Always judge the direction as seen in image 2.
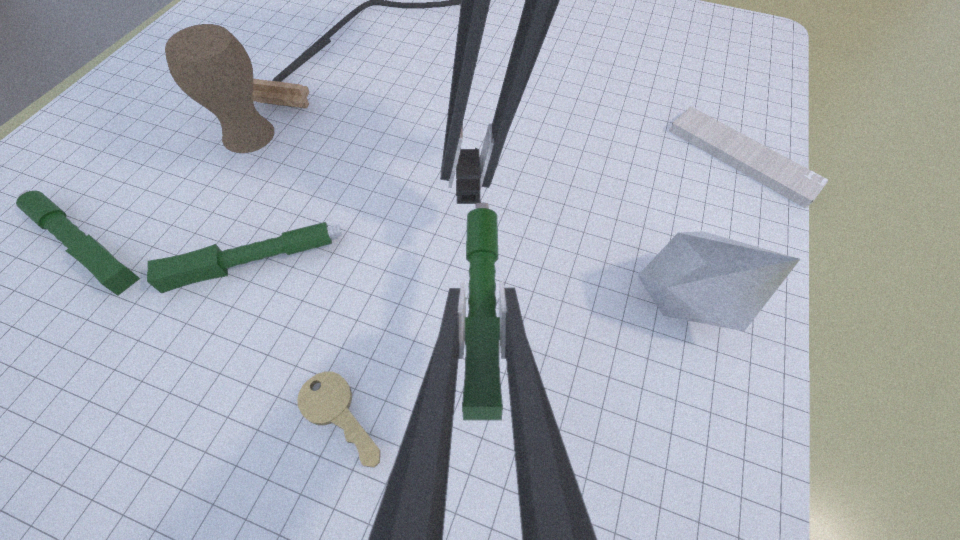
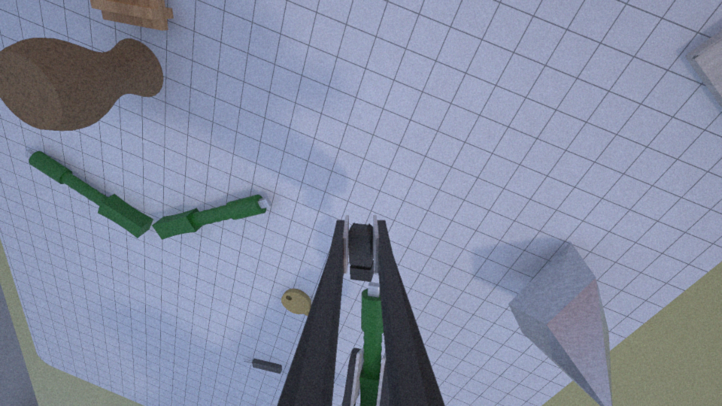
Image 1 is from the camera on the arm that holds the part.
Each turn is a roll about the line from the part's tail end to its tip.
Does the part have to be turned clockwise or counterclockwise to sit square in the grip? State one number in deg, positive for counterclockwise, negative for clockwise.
0
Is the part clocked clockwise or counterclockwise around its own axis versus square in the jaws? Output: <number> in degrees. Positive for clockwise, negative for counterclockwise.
0
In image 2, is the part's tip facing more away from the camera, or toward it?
Toward
